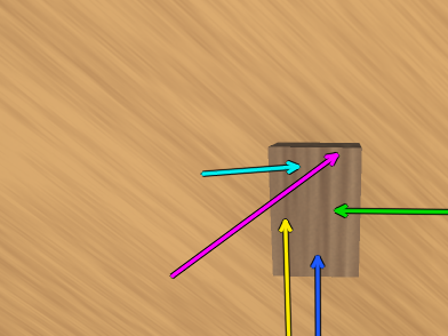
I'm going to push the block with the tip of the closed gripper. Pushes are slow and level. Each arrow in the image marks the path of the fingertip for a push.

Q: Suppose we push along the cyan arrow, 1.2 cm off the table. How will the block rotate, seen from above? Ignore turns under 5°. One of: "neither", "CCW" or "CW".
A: CW
